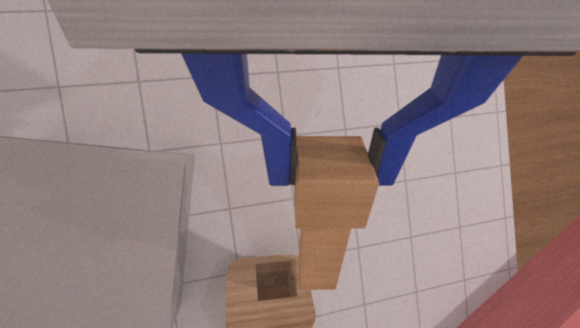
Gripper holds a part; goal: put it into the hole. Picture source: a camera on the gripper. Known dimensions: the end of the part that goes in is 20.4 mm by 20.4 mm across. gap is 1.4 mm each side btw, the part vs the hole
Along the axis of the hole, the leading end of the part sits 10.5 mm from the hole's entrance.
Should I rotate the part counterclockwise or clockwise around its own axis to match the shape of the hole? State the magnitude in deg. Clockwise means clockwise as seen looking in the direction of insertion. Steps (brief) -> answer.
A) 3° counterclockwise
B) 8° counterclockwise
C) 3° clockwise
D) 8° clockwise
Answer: Across its tip, its midline runs from [299, 272] to [333, 272]
Matched to the hole, that would run from [299, 275] to [332, 270]
So it's rolled about 8° clockwise
Answer: B

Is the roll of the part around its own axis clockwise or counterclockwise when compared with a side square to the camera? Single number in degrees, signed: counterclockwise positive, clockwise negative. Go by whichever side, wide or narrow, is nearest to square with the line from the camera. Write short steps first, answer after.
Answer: Across its tip, its midline runs from [299, 272] to [333, 272]
Square to the camera, that would run from [299, 269] to [333, 276]
So it's rolled about 13° counterclockwise
Answer: 13

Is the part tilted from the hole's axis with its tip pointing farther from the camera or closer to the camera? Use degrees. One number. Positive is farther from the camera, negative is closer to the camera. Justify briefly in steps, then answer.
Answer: If it were straight, the part would be seen about 32° from end-on
It's seen about 28° from end-on
Its back end leans 32 - 28 = 4° closer to the camera, so its tip points farther from the camera
Answer: 4

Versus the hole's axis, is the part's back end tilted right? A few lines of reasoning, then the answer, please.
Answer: Tip at [316, 272]
50 mm back along its center line: [323, 220]
If it were straight, that would be at [333, 218]
The difference has a component of 9.2 px left
At about 2.11 px/mm, that's 9.2 / 2.11 = 4.4 mm
Its back end leans asin(4.4 / 50) = 5° that way, so its tip points right
Answer: no

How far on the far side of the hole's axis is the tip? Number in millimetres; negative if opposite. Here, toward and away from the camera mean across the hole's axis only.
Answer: 5.3

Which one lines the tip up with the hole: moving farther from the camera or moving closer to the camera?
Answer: closer

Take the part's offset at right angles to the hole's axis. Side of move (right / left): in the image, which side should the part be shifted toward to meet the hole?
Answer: Left
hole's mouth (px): [275, 279]
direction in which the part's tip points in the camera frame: [-0.01, 0.76, 0.65]
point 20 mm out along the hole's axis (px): [278, 261]
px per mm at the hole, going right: 1.6
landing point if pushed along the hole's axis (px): [313, 281]
